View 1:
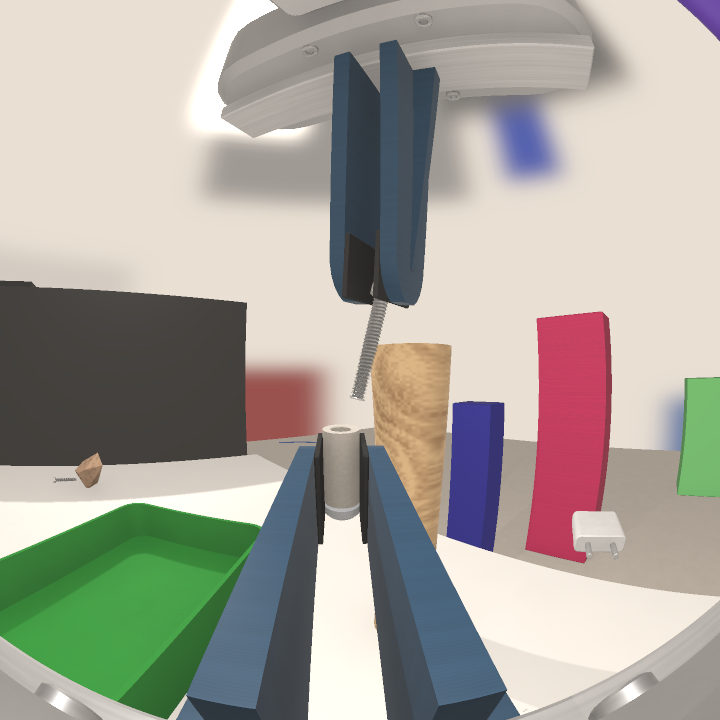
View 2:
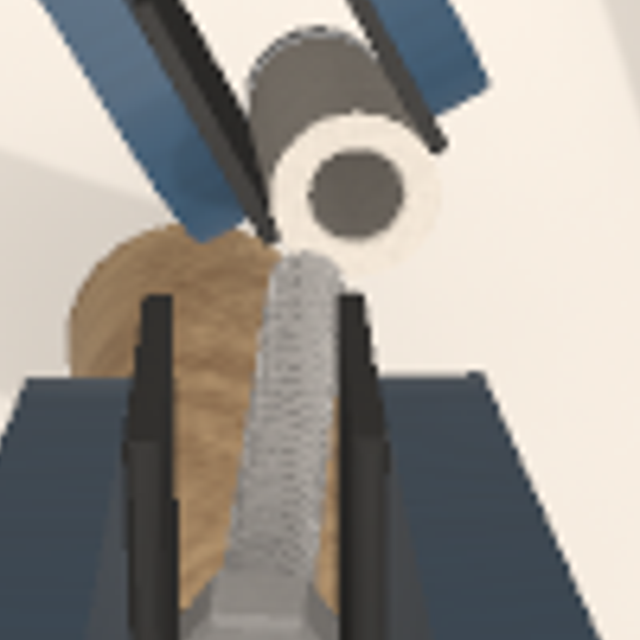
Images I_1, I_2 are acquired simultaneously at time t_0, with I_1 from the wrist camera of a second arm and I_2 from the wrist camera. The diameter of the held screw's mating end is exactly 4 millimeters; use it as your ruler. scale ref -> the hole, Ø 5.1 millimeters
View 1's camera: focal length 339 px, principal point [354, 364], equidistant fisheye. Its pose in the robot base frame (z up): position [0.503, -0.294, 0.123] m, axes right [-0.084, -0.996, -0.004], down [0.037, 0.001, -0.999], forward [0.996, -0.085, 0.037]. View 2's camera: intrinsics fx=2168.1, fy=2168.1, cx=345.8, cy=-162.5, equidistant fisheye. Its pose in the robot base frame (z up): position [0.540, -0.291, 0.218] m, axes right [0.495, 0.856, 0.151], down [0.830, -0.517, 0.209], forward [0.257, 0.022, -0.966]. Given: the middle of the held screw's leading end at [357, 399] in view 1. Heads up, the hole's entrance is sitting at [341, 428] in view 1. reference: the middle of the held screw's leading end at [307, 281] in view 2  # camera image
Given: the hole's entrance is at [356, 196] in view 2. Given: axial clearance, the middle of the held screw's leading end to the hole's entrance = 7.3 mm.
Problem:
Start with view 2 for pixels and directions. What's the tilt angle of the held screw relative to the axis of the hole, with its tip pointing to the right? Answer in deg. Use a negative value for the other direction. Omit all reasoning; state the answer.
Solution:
13
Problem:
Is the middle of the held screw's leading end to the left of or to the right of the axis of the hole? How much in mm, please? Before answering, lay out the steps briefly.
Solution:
Tip at [307, 281], hole at [356, 196]
Gap along the axis ≈ 7.3 mm
Pushed straight in, it lands at [295, 239]
Its miss has a component of 71.4 px to the left
Scale that way ≈ 18.58 px/mm
Offset = 71.4 / 18.58 = 3.8 mm
=> 3.8 mm left
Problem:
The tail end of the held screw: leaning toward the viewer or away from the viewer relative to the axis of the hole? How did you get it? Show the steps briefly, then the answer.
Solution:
Tip at [307, 281]
20 mm back along its center line: [275, 525]
If it were straight, that would be at [349, 429]
The difference has a component of 75.7 px away from the viewer
At about 21.34 px/mm, that's 75.7 / 21.34 = 3.5 mm
Its tail end leans asin(3.5 / 20) = 10° that way, so its tip points toward the viewer
=> away
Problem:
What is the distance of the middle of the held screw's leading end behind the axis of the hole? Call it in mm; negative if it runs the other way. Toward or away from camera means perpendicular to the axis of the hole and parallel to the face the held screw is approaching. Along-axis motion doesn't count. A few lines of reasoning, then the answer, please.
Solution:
View 2: tip at [307, 281], hole at [356, 196]
View 1: tip at [357, 399], hole at [341, 428]
Let g be the gap along the axis, d the offset away from view 2's camera, and s the offset to the right in view 2
s ≈ -3.8 mm
In view 2 it looks 3.1 mm out along the axis: 0.3 g + 0.95 d + 0.05 s = 3.1
In view 1 it looks 7.1 mm out along the axis: 0.97 g + 0.25 d + 0.05 s = 7.1
Solving: g = 7.2 mm, d = 1.2 mm
=> 1.2
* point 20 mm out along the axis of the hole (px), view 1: [340, 347]
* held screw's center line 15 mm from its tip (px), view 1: [371, 340]
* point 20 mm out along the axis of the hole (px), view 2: [405, 318]
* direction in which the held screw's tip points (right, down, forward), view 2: [0.05, -0.35, 0.94]
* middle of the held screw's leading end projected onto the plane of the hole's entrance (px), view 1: [357, 428]
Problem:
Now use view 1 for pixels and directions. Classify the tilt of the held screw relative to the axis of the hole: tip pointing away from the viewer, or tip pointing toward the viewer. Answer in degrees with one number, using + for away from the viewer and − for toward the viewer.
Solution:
-8
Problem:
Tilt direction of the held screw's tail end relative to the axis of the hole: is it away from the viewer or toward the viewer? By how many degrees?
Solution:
8 degrees away
